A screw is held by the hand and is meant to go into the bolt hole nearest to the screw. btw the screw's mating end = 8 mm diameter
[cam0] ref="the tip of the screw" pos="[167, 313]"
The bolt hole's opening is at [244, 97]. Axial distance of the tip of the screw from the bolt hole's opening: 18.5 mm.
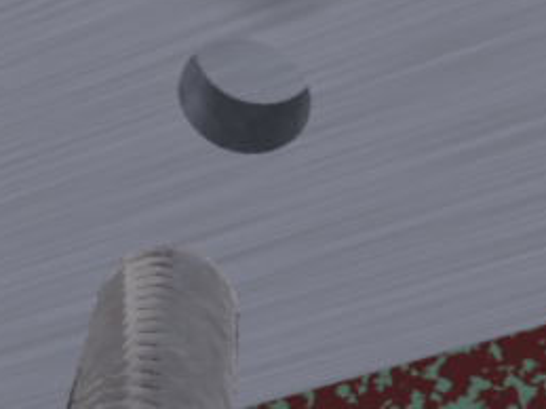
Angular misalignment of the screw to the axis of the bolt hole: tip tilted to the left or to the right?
Left
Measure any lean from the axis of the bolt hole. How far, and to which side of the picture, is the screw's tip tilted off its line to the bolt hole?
3° to the left
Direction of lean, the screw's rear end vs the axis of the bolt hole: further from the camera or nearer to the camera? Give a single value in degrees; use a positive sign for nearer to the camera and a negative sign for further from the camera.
20
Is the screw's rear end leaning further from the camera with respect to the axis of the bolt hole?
No
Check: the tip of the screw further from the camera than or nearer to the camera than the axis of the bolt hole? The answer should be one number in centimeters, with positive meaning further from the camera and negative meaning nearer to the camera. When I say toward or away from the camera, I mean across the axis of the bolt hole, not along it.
0.1
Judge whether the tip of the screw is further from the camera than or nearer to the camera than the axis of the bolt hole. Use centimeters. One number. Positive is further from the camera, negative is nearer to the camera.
0.1
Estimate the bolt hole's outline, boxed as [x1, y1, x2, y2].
[178, 38, 310, 153]
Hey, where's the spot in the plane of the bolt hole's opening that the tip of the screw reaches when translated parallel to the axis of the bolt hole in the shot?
[226, 105]
